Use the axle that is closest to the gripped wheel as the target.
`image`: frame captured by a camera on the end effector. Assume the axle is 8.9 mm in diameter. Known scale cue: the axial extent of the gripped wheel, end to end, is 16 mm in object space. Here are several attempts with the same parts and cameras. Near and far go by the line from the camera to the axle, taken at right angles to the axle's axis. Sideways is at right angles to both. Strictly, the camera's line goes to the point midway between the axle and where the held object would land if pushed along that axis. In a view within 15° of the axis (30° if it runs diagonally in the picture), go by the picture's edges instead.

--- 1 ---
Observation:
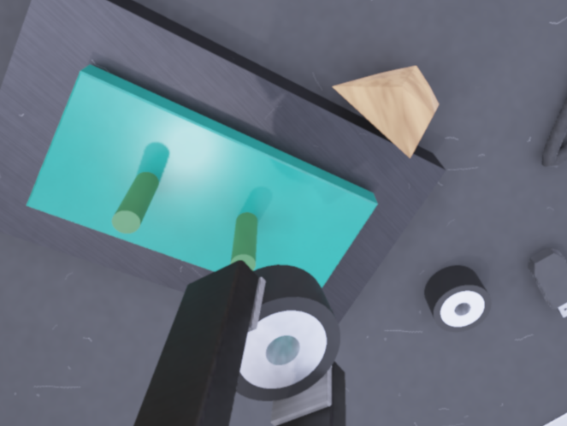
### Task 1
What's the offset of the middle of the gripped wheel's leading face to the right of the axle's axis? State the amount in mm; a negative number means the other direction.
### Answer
9.9

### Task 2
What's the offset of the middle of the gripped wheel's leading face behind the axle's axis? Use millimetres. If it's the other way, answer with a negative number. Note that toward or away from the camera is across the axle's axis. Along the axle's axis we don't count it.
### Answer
-7.1

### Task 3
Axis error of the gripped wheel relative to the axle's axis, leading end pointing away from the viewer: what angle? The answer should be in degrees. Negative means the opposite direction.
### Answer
7
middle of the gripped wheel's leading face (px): [272, 311]

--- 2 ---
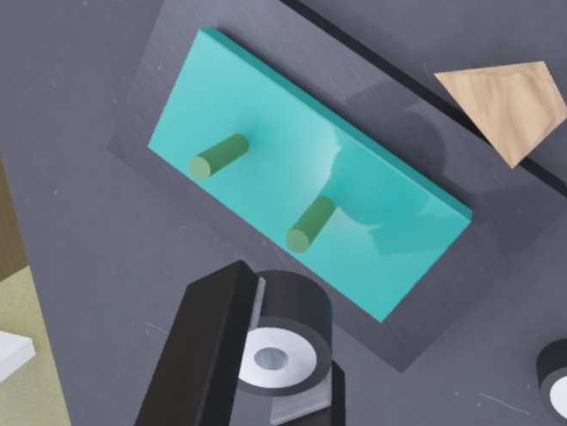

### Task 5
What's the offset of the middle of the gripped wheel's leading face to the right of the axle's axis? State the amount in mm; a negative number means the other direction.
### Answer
7.6

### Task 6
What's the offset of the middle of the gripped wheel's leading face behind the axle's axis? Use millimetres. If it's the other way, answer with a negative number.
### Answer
5.3
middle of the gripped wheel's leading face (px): [278, 308]

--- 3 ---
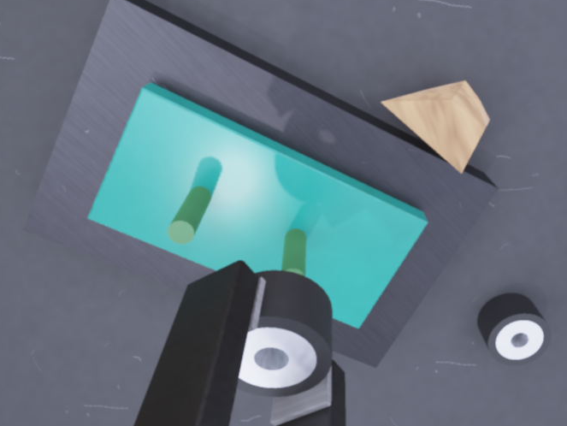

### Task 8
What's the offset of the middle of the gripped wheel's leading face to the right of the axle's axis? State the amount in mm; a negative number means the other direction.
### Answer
-3.7

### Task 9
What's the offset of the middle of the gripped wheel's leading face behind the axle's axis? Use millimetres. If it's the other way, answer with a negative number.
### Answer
-8.8

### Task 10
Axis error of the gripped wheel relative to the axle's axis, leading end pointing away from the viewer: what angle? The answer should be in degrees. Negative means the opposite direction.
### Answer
-10
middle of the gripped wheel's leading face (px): [278, 308]

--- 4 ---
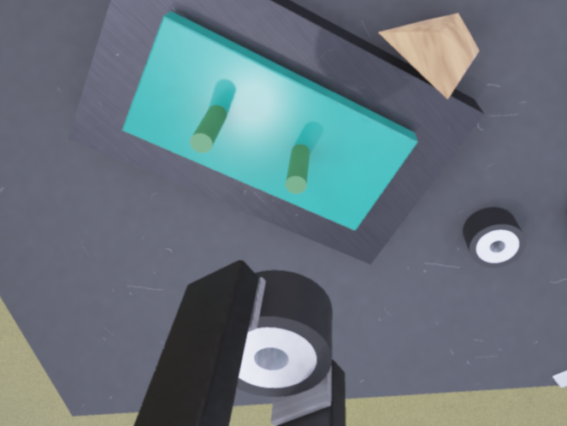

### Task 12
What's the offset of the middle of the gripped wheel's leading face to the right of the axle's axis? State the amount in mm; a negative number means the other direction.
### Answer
0.0

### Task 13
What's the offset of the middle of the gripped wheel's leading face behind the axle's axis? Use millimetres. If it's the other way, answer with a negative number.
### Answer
0.0

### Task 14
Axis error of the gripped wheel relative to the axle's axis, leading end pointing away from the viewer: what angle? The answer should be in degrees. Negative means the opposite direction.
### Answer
0
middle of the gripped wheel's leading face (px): [278, 308]

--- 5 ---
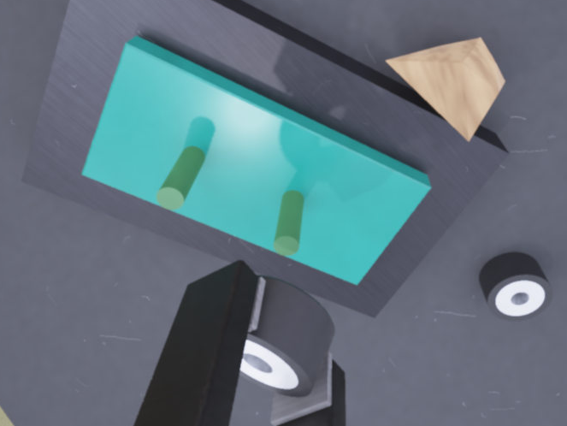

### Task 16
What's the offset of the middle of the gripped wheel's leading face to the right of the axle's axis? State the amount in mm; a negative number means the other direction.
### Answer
2.4

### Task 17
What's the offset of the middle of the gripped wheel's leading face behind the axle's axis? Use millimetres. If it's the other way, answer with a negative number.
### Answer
-2.0

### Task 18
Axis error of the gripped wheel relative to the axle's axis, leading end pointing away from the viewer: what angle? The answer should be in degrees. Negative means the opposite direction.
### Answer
-16
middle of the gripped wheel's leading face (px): [285, 309]

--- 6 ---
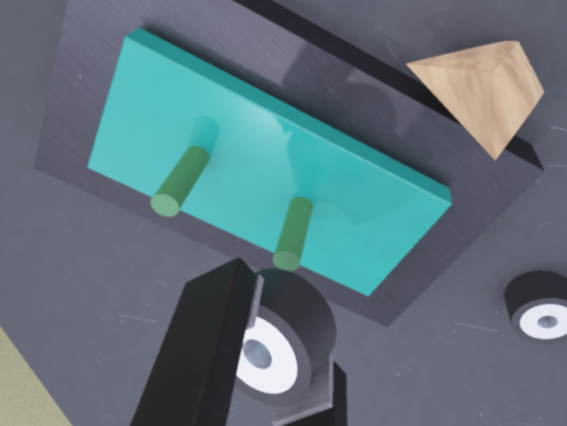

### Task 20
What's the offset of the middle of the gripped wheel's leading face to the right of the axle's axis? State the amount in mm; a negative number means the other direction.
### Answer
4.6

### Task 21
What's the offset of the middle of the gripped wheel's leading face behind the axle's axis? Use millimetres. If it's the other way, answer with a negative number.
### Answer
2.1

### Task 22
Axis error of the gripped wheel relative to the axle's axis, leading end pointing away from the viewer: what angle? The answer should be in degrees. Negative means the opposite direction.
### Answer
9
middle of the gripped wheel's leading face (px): [288, 315]

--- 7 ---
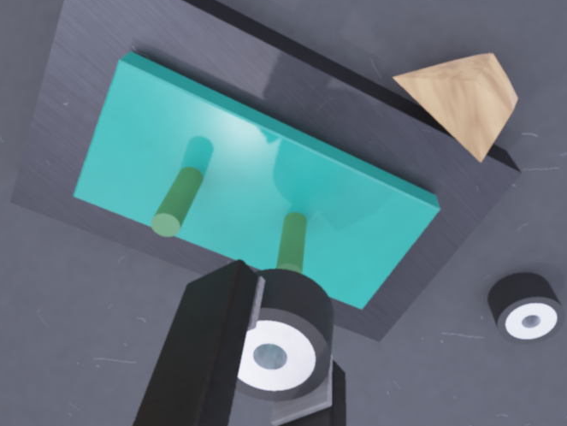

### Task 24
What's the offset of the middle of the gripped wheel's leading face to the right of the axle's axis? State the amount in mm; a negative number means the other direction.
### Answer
-0.9

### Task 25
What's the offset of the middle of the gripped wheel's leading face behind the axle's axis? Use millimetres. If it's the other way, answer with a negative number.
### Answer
-1.1

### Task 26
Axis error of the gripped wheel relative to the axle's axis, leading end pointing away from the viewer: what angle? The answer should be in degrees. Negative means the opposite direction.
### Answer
6
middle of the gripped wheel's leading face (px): [280, 311]

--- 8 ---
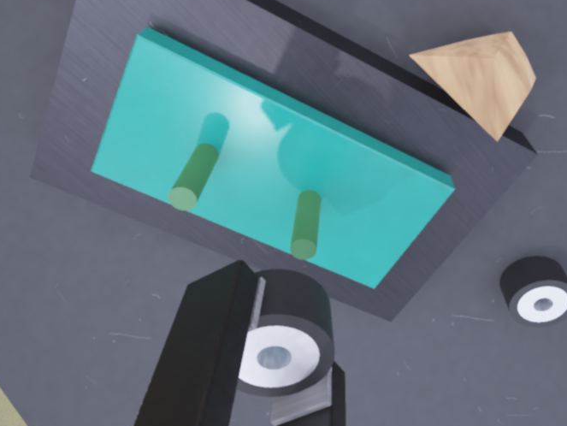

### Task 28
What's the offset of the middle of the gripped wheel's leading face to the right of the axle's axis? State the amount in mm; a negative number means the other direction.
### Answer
-5.6

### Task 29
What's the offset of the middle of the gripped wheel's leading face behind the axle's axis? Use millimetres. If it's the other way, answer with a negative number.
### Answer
4.3

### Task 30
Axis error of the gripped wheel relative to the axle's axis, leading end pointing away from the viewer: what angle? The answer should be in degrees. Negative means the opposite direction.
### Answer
2
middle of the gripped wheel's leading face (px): [276, 308]
